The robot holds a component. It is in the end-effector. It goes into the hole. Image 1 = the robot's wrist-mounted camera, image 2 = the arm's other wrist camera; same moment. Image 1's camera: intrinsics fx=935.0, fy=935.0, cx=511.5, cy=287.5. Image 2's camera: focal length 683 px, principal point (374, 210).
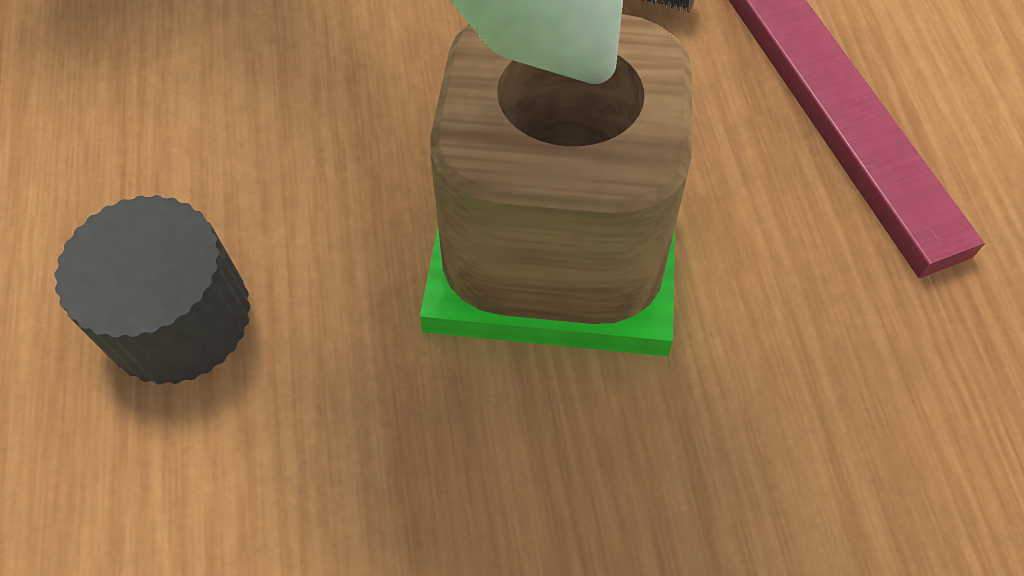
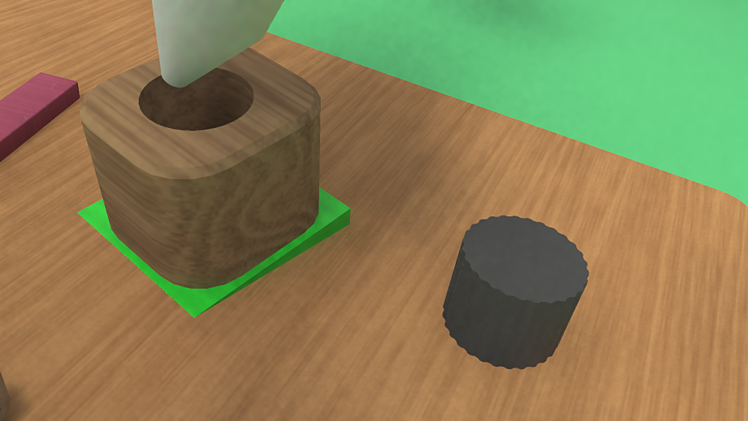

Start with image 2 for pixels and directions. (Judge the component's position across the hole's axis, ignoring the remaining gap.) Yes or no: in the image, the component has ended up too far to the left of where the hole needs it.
Yes
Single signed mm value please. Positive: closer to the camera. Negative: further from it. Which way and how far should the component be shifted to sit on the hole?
2.3
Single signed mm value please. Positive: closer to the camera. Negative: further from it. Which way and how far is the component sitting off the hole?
-2.3
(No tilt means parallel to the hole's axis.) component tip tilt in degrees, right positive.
-25
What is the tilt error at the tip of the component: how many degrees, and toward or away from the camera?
13° away from the camera
